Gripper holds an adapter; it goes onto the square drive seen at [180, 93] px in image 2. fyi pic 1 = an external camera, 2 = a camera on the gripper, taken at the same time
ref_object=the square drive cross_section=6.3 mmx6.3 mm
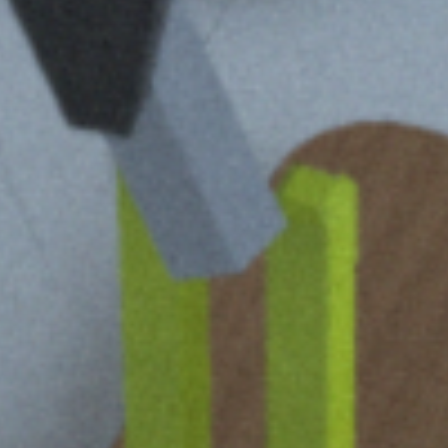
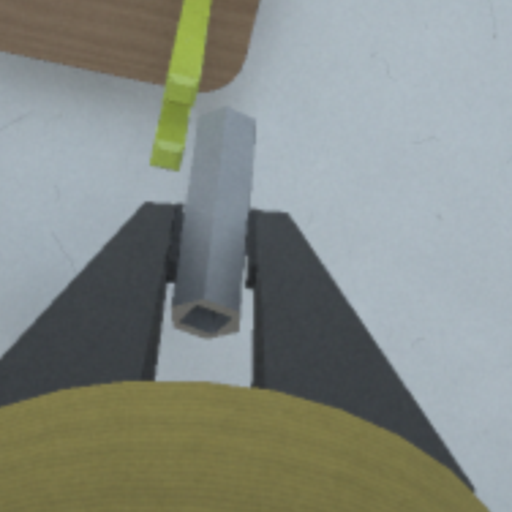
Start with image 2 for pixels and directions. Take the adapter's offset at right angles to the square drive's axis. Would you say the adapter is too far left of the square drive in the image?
No
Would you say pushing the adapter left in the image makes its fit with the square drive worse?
No
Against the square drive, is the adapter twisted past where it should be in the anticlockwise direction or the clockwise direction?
clockwise
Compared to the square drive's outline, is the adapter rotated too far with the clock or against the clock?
with
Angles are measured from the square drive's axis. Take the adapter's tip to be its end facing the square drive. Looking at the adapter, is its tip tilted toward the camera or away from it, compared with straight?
toward
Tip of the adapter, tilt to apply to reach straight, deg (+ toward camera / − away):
-21°
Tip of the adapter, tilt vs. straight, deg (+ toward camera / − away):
21°
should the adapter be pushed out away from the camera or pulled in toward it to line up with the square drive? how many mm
pulled in toward the camera, 5.1 mm
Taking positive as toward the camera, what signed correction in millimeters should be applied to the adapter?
+5.1 mm
